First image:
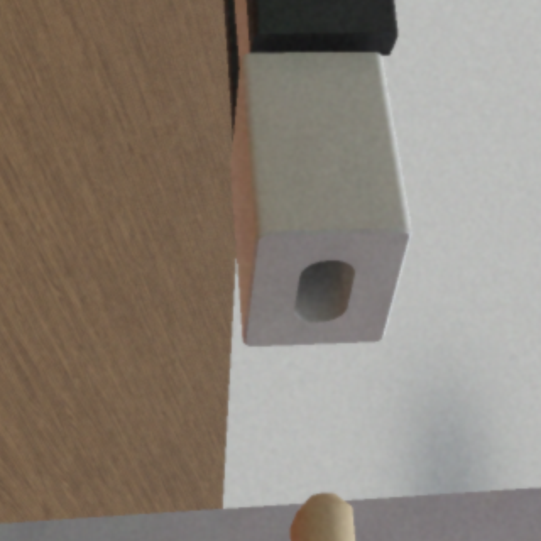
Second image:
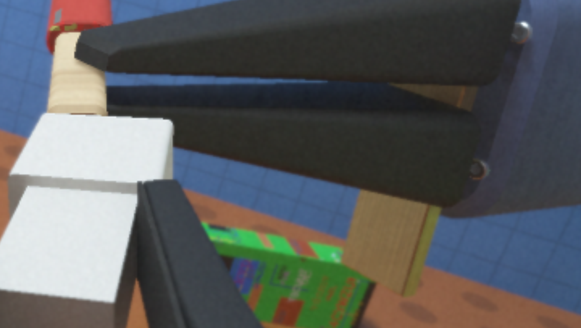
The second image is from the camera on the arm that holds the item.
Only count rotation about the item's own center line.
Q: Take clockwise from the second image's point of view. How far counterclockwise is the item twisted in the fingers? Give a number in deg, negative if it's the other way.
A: 0
